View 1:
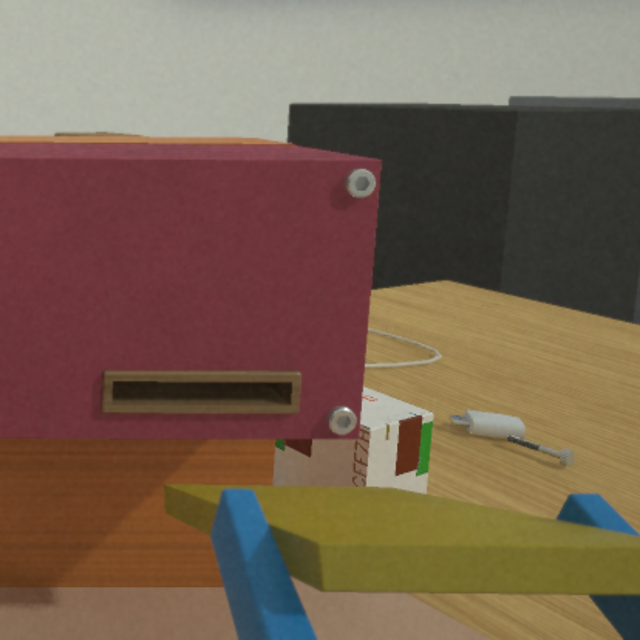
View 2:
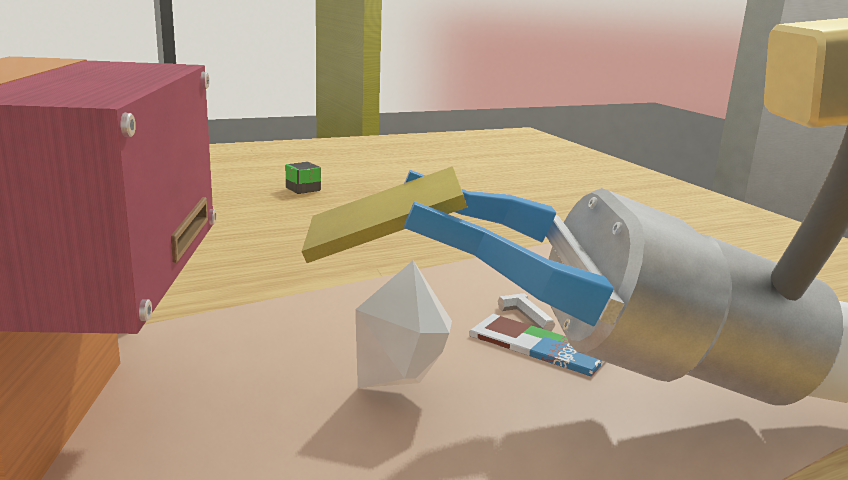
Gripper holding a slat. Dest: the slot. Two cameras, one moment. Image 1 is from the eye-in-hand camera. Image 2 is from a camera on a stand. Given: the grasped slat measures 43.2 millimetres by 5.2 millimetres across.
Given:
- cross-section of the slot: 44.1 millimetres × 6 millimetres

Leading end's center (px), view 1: (278, 500)
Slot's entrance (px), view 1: (202, 393)
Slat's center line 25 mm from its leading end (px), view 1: (344, 519)
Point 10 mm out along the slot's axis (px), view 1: (216, 410)
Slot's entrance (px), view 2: (193, 227)
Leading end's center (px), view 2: (309, 238)
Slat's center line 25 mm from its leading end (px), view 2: (369, 217)
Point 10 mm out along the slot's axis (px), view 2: (219, 228)
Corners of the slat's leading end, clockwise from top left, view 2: (312, 215), (317, 226), (306, 263), (301, 251)
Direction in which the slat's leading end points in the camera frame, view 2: [-0.94, 0.33, 0.07]
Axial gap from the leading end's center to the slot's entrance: 45.0 mm
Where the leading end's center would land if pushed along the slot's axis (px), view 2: (193, 235)
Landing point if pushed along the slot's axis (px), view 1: (200, 405)
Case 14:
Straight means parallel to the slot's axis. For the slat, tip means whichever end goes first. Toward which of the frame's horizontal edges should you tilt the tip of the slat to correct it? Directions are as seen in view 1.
Toward the top edge
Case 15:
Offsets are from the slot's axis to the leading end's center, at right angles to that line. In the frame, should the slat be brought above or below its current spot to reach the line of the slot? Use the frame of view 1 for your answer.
Above
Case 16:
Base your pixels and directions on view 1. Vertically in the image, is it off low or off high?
Low
